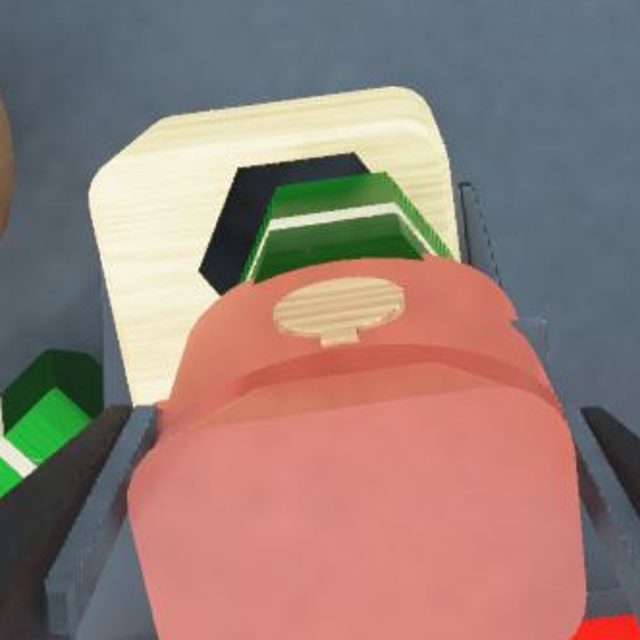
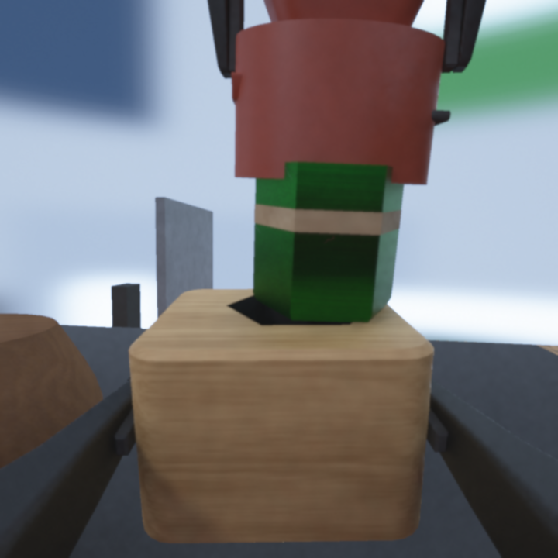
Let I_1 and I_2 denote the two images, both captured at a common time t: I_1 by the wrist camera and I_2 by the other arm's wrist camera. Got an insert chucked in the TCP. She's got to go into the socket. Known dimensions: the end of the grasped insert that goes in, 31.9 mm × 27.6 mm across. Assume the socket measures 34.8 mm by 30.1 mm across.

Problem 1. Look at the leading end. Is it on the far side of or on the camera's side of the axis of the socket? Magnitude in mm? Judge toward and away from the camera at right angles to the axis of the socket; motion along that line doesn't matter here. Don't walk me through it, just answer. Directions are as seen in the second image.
1 mm to the camera's side
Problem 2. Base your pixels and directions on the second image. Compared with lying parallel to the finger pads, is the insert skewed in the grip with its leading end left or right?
left
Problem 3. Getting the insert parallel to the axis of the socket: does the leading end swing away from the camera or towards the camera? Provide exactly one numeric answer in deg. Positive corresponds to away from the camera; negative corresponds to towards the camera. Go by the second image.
-2
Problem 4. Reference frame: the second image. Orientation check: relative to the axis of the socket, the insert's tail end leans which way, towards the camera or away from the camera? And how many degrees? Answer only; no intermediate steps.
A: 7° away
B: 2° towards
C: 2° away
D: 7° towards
B
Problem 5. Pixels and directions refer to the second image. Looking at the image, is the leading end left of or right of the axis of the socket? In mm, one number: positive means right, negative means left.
5
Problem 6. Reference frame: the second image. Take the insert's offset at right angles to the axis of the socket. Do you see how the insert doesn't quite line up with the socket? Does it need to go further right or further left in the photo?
It needs to go further left.
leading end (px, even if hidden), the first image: [344, 264]
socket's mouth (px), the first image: [311, 256]
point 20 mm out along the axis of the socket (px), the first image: [303, 303]
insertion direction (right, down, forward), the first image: [-0.01, -0.26, 0.97]
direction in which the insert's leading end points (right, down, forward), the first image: [-0.06, -0.29, 0.96]
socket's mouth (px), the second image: [300, 305]
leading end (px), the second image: [321, 301]
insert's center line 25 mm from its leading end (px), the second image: [329, 190]
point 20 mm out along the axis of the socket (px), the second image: [301, 218]
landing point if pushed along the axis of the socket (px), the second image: [321, 306]
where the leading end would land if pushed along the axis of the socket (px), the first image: [345, 261]
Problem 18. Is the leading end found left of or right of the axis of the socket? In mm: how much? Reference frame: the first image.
5 mm right
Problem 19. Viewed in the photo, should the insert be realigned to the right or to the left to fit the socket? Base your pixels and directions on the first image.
Left
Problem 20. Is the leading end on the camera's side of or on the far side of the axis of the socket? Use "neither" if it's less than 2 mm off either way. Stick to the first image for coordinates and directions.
neither
